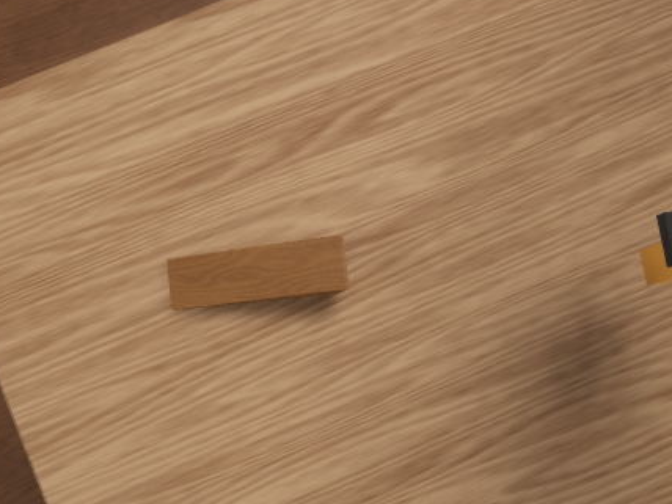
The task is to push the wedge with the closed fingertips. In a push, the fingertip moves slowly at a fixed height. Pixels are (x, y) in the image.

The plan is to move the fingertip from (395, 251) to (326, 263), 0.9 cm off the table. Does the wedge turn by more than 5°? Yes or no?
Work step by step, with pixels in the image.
In the image, it goes mostly left.
The center of mass is at (277, 272).
The push's line passes through the center of mass.
Pushing left, through the center of mass, slides it with almost no turn.
Answer: No
